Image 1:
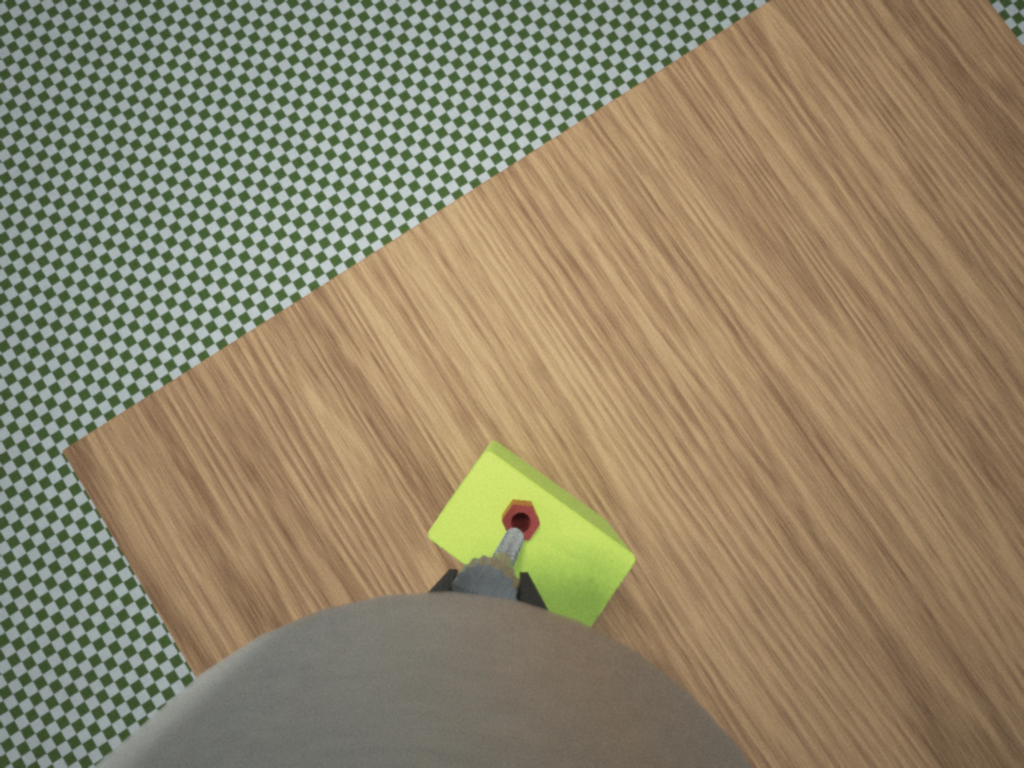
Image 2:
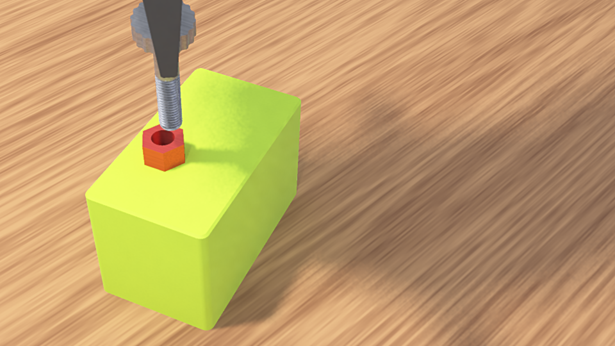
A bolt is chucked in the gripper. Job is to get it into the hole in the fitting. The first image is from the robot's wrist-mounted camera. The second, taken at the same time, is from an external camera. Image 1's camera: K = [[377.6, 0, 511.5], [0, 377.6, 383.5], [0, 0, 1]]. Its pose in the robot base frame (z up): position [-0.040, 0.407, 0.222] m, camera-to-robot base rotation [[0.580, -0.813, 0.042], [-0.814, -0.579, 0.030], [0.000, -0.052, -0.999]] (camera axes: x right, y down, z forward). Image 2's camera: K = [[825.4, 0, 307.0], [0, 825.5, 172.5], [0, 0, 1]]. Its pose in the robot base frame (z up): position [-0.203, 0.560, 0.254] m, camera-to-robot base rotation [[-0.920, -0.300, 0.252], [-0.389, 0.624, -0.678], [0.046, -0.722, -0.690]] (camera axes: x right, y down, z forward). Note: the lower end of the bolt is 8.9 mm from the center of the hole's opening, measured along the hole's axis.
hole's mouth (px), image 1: [520, 522]
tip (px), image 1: [514, 537]
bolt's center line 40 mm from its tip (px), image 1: [490, 585]
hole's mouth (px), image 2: [162, 137]
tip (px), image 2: [170, 122]
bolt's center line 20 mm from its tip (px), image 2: [167, 83]
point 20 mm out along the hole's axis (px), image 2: [158, 92]
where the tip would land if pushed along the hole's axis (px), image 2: [172, 141]
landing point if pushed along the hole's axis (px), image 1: [514, 530]
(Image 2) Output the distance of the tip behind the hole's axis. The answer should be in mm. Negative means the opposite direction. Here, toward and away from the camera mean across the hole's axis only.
-3
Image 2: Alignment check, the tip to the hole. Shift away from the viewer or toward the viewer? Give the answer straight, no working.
away
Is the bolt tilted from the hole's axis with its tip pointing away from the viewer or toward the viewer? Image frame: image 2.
away
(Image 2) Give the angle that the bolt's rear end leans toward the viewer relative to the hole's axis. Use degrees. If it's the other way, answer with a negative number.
10
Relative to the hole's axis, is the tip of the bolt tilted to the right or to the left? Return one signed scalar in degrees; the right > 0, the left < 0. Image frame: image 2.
0
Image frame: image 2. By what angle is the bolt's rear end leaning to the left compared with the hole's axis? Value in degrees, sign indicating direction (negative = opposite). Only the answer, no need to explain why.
0
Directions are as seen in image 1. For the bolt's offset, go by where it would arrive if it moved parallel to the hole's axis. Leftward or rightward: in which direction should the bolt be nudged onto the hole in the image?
Rightward
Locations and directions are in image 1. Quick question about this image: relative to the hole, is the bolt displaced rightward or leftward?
It's displaced leftward.
